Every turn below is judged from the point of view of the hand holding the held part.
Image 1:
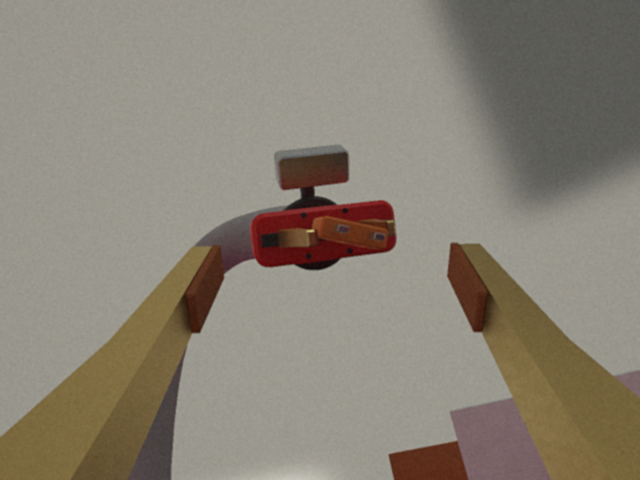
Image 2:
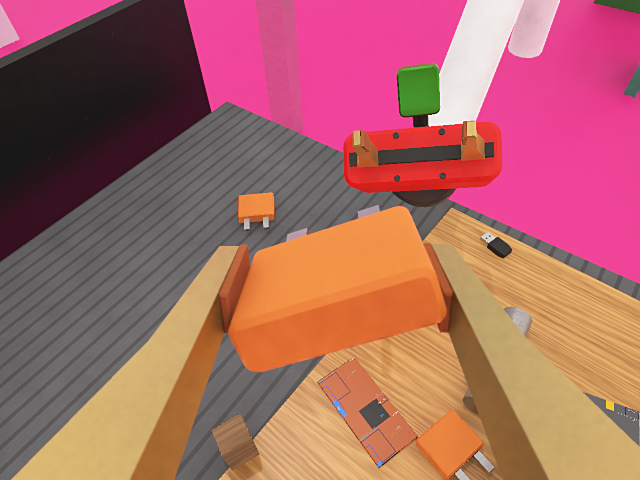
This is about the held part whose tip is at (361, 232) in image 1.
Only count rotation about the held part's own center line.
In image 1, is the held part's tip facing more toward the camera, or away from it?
toward
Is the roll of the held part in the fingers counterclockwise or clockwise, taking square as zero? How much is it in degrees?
18.5° counterclockwise
